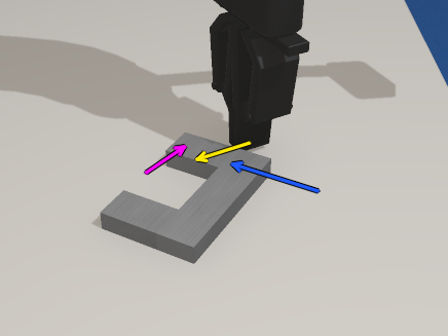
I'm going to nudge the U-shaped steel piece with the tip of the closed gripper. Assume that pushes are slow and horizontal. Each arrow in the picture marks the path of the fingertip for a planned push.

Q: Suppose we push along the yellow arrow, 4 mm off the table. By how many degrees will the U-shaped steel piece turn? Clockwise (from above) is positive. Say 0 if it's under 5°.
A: -18
